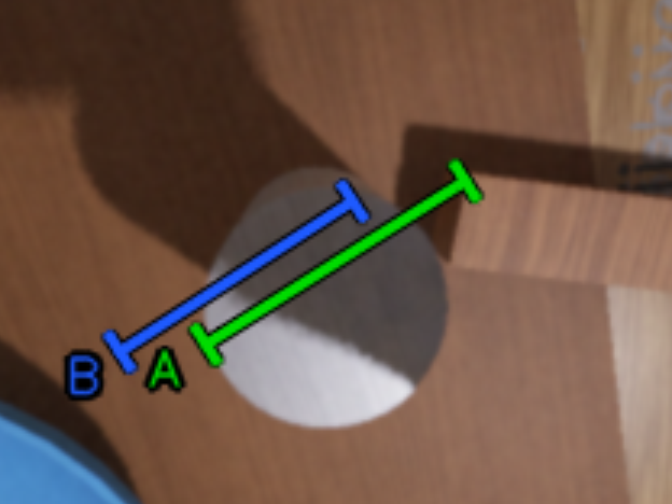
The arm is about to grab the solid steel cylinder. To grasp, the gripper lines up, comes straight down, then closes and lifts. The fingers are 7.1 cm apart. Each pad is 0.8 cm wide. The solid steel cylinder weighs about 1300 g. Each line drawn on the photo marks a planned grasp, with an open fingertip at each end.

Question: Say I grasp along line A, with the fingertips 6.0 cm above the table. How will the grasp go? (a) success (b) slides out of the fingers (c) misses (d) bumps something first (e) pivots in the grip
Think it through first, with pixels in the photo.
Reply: Open fingertips: [206, 344] and [465, 181]
Way in: clear.
The fingers overlap it by 2.4 cm from their tips.
Width at the pads: 4.9 cm
Once gripped, the pads press on it about 5° from head-on.
Weight: about 1300 g
Center of mass: [320, 276], 0.4 cm horizontally from the middle of where it's gripped
The pads can hold that.
Answer: a
